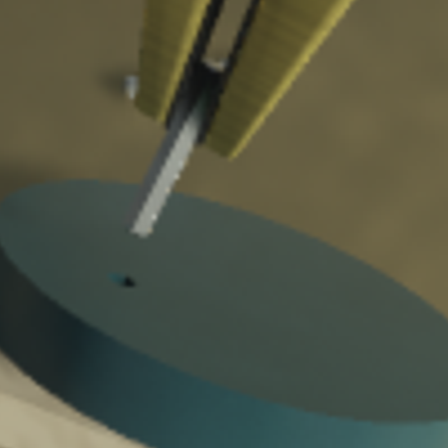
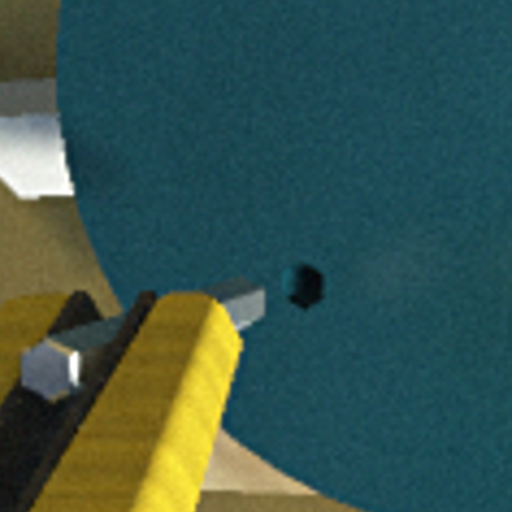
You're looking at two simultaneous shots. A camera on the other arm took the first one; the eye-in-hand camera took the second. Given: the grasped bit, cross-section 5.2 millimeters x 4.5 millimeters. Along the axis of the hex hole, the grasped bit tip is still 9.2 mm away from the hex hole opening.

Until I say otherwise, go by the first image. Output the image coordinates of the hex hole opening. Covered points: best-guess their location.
(122, 280)

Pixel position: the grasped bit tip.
(134, 229)

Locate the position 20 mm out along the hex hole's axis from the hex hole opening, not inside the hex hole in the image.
(158, 171)

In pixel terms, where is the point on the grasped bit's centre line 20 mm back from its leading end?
(187, 125)

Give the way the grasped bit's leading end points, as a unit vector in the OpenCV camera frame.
[-0.41, 0.80, 0.43]

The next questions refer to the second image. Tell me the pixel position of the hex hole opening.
(303, 285)

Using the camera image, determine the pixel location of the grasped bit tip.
(244, 301)

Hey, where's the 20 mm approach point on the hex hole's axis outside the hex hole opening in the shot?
(179, 322)

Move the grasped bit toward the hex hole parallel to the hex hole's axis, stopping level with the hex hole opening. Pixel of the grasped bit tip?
(297, 285)

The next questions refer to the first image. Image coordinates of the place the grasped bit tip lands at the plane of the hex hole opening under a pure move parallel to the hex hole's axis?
(118, 278)

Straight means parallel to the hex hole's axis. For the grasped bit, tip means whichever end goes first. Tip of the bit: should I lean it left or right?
Right.
